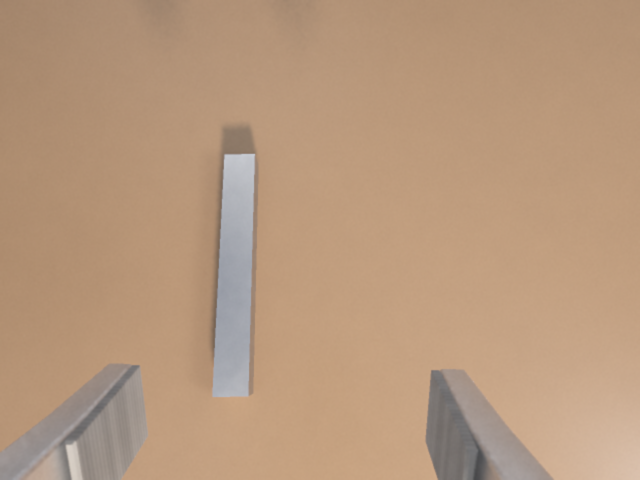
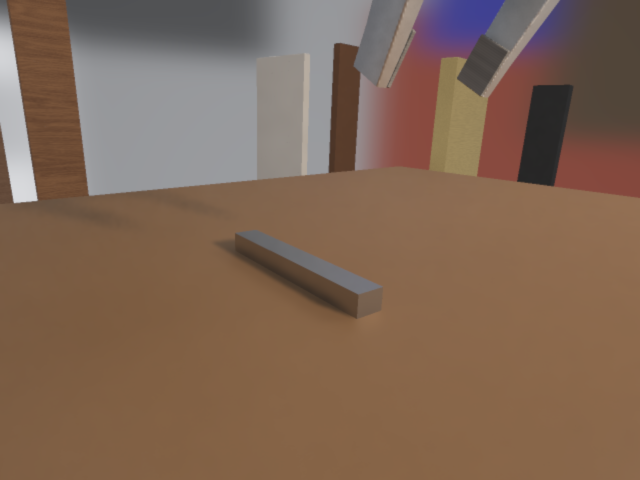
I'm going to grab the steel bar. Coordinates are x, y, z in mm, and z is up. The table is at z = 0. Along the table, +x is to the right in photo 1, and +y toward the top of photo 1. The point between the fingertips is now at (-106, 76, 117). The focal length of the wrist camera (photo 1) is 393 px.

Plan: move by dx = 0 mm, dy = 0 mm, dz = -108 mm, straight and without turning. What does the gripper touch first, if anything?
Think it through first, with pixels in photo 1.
Path of the gripper's tip: (285, 403) to (306, 377)
Height above the table: 117 mm to 9 mm
After 99 mm, a finger hits the steel bar at (221, 395).
Answer: The steel bar

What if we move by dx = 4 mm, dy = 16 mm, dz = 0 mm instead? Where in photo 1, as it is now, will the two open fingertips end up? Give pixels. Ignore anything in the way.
(169, 332) and (439, 336)
